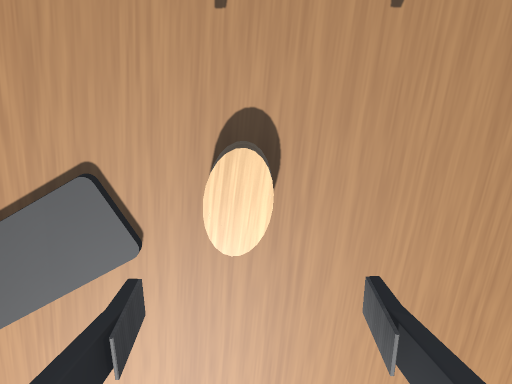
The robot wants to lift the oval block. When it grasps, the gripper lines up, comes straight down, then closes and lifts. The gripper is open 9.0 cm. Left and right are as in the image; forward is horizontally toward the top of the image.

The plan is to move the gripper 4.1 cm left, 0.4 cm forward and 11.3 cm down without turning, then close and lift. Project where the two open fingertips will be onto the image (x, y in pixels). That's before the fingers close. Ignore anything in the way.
(123, 196) and (258, 195)

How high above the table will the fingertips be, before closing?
0.9 cm

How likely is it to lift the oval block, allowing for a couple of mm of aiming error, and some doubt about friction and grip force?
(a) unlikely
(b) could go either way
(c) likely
a
